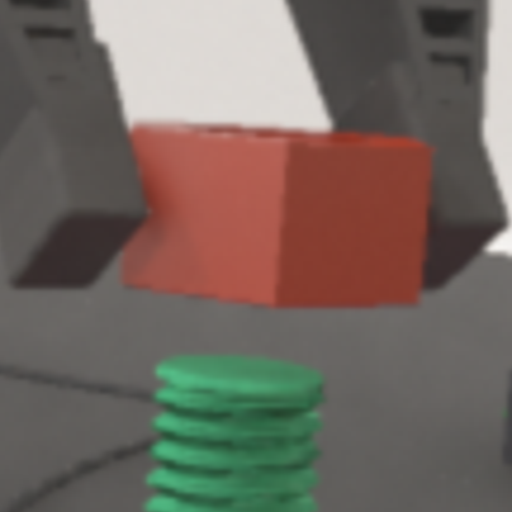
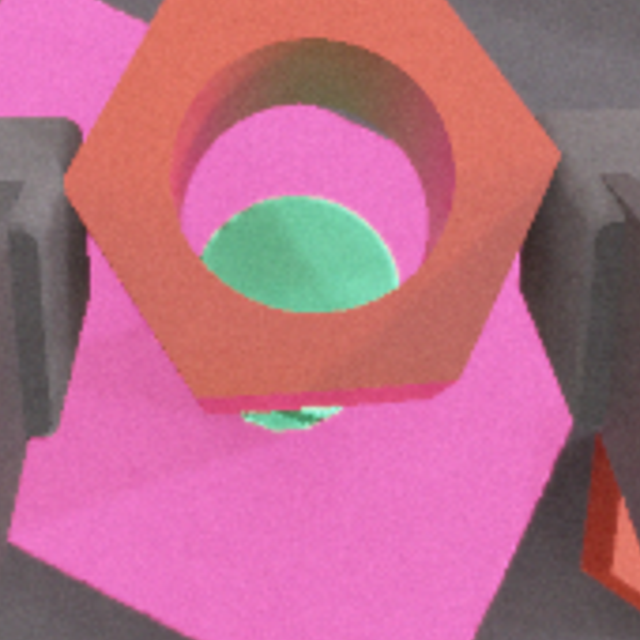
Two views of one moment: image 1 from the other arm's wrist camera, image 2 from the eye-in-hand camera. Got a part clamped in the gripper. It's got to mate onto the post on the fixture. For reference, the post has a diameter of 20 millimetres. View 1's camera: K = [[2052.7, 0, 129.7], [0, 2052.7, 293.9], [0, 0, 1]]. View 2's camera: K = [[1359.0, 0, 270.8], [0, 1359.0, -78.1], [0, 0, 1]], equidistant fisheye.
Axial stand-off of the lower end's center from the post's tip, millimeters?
10 mm

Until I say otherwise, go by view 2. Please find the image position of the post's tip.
(296, 295)

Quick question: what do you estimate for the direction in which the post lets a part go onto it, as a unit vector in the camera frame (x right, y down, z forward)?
[-0.01, 0.42, 0.91]

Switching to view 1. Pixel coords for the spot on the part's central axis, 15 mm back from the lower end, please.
(275, 151)

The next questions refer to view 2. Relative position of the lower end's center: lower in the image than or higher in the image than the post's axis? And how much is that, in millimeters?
Higher, 5 mm

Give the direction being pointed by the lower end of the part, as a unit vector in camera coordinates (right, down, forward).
[-0.01, 0.42, 0.91]

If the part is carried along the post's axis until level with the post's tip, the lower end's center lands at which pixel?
(301, 244)

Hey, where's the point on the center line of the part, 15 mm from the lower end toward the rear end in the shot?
(312, 178)

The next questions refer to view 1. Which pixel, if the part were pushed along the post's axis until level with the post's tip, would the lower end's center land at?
(258, 376)

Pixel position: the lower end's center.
(265, 285)

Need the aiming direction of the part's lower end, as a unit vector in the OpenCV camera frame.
[-0.07, 0.99, 0.13]

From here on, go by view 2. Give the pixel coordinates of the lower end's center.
(305, 221)

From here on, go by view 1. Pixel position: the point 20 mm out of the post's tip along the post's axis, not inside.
(254, 194)

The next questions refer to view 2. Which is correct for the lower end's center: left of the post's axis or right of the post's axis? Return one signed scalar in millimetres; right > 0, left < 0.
1

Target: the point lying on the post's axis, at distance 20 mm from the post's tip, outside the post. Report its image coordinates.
(303, 254)

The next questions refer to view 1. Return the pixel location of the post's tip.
(241, 368)
